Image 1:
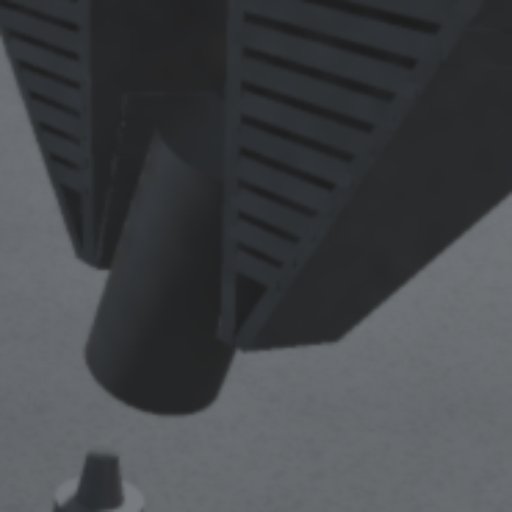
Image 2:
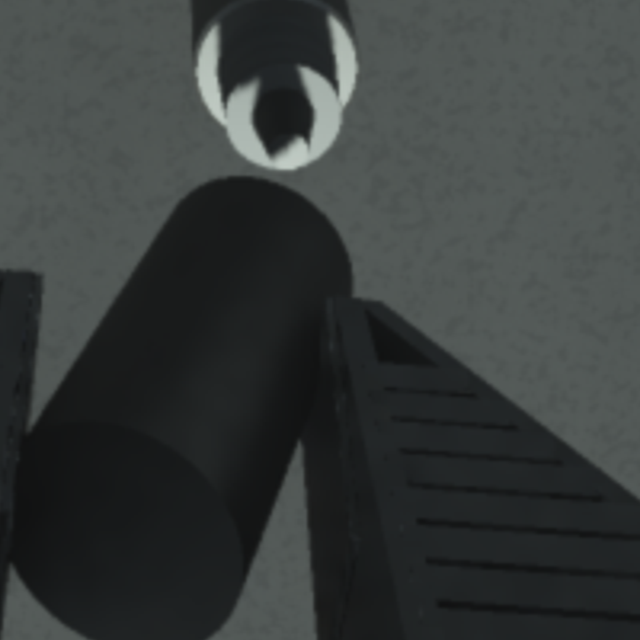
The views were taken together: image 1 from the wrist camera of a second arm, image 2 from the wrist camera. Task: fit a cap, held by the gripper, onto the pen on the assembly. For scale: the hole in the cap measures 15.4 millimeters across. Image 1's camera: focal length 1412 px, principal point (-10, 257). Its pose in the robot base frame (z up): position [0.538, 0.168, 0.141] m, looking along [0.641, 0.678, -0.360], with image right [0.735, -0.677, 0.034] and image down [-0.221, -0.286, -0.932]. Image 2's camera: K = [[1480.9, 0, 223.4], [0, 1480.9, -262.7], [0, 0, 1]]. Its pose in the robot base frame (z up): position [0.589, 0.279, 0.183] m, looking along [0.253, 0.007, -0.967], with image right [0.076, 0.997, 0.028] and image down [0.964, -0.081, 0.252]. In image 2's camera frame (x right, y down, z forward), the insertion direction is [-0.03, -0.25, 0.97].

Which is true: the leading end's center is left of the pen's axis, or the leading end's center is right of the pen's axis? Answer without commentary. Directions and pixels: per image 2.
Left
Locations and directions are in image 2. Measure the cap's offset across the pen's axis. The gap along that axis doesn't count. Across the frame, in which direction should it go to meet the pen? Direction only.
right
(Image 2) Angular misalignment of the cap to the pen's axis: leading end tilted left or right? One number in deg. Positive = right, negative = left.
+18
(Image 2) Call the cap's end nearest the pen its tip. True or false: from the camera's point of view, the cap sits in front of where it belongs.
False
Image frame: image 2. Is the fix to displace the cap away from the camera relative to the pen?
No
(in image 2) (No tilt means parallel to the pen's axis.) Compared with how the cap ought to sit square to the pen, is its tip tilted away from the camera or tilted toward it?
Away from the camera
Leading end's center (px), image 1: (152, 367)
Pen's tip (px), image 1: (102, 452)
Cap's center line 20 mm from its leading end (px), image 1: (194, 251)
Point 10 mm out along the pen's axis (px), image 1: (107, 387)
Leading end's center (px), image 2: (256, 266)
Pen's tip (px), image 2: (287, 151)
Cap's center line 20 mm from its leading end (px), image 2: (190, 396)
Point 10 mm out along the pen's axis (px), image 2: (294, 205)
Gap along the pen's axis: 1.3 cm
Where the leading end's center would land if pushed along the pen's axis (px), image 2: (249, 189)
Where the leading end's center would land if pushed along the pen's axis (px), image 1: (145, 455)
